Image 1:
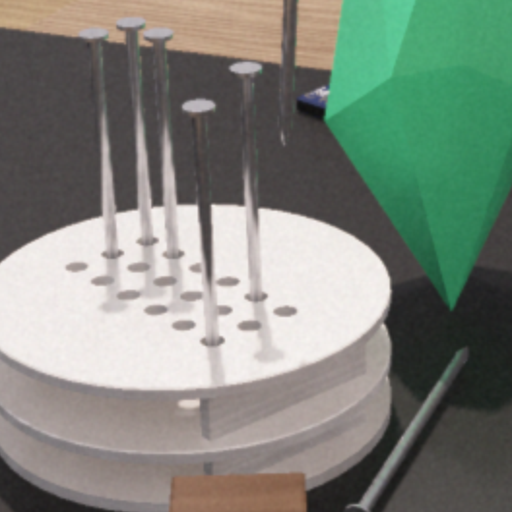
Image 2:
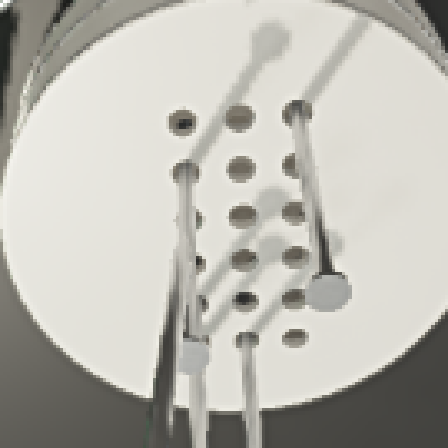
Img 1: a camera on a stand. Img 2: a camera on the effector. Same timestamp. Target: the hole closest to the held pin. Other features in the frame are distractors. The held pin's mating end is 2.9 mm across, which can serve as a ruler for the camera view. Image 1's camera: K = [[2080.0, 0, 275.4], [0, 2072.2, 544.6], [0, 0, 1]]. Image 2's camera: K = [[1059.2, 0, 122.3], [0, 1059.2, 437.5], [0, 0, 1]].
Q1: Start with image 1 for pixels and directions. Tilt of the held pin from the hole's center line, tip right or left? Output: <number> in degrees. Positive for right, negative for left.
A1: -4

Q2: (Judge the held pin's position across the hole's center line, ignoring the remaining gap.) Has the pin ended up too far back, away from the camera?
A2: No

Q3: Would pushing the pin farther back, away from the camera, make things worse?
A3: No

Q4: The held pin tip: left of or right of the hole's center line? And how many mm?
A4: right, 1 mm

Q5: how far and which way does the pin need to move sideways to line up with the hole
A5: 1 mm left

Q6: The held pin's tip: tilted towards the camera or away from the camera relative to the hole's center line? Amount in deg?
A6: towards, 2°

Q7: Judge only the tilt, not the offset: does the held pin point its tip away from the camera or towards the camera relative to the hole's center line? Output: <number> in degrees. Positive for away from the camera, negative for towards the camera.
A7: -2
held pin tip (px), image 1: (284, 145)
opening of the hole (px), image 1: (285, 311)
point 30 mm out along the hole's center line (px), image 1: (280, 180)
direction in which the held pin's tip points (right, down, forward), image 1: [-0.04, 0.86, 0.51]
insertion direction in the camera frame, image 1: [0.04, 0.84, 0.55]
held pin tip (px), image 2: (185, 235)
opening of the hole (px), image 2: (182, 122)
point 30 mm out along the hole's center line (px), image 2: (183, 218)
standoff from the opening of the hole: 38 mm
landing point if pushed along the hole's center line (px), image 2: (183, 110)
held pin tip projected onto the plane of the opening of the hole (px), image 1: (290, 315)
